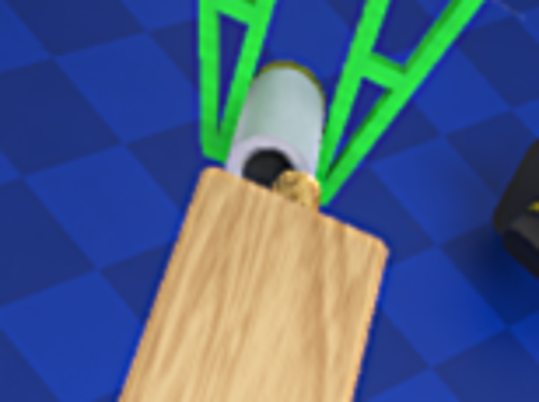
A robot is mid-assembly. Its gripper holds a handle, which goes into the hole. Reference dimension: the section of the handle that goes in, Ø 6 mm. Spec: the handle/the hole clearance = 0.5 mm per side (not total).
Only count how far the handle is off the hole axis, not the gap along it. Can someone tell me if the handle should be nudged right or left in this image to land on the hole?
It should be nudged left.
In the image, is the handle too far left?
No
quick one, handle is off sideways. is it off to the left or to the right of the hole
to the right
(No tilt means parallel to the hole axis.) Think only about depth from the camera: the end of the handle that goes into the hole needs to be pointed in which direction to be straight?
Away from the camera
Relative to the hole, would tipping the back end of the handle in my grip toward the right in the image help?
Yes
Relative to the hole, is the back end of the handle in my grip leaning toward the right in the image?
No
